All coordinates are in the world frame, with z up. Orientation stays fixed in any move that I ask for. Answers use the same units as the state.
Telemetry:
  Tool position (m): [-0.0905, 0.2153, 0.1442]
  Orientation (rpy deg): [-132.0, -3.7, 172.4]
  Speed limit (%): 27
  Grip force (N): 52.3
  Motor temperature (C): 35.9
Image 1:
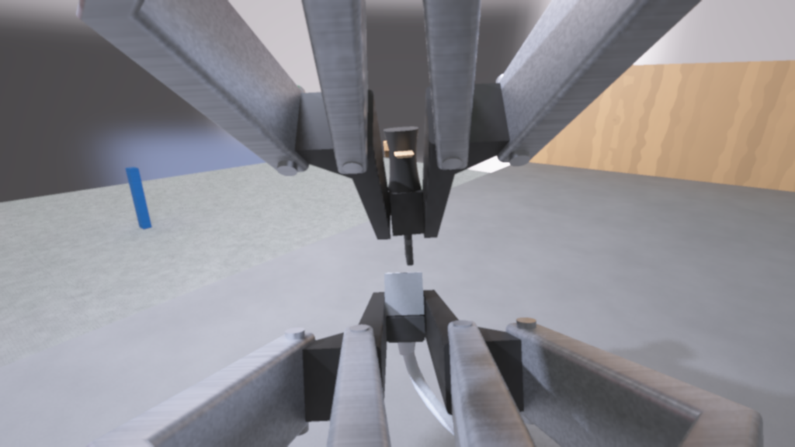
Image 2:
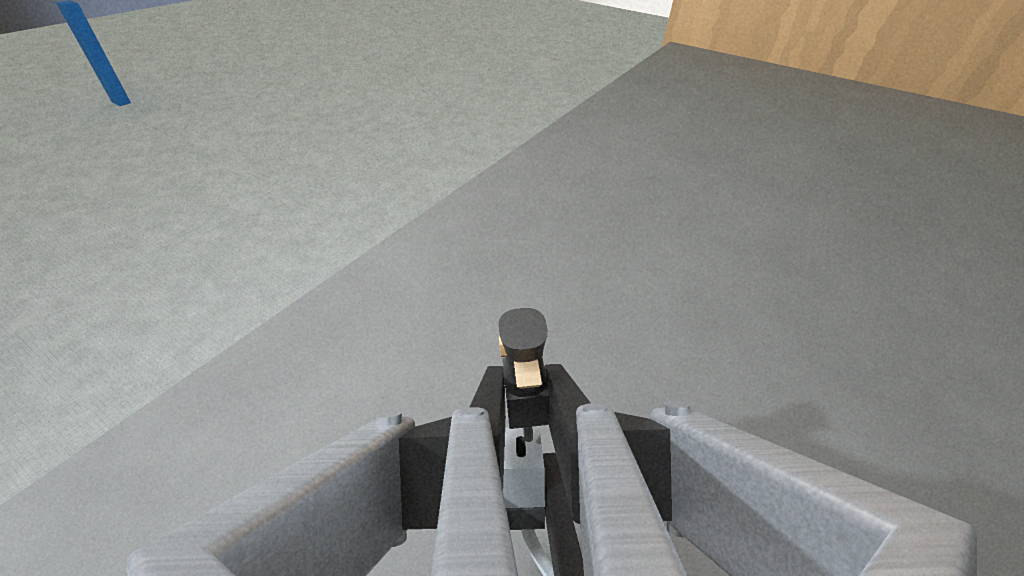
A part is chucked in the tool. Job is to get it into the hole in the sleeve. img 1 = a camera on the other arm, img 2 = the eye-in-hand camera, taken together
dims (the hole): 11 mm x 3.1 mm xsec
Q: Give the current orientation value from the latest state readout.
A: [-132.0, -3.7, 172.4]

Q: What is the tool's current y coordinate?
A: 0.2153
